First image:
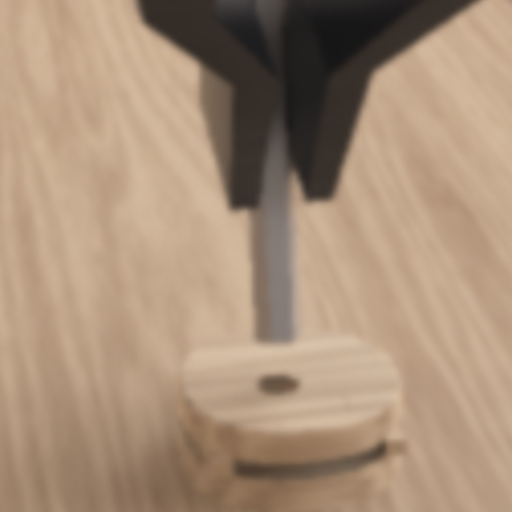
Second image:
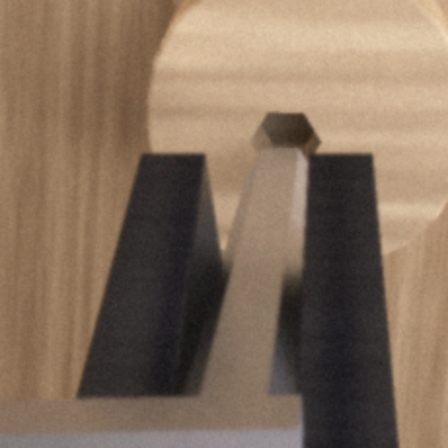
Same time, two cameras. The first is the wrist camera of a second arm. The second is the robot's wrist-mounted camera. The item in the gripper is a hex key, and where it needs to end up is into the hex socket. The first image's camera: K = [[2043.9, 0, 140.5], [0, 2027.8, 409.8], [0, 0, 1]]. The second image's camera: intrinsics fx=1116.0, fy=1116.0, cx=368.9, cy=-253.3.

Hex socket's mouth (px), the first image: (277,384)
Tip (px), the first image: (277,341)
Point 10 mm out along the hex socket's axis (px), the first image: (277,324)
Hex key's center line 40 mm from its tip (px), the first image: (265,69)
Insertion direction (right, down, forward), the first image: [0.04, 0.88, 0.47]
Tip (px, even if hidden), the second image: (281,179)
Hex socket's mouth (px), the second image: (285,141)
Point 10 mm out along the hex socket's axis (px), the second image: (277,195)
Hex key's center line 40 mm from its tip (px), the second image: (249,364)
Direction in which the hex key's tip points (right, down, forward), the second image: [-0.03, 0.10, 0.99]
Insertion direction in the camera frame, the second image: [0.00, -0.16, 0.99]
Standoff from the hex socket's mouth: 7.2 mm
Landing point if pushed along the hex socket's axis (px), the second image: (286,141)
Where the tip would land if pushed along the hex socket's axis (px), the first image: (278,384)
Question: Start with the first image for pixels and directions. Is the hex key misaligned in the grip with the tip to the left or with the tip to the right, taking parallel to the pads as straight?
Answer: Left
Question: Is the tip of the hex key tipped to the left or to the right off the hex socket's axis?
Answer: Right
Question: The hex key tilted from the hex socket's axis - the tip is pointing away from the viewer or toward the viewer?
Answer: Toward
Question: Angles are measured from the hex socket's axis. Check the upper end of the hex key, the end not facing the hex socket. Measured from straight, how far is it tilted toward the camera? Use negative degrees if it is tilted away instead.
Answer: -15.1°
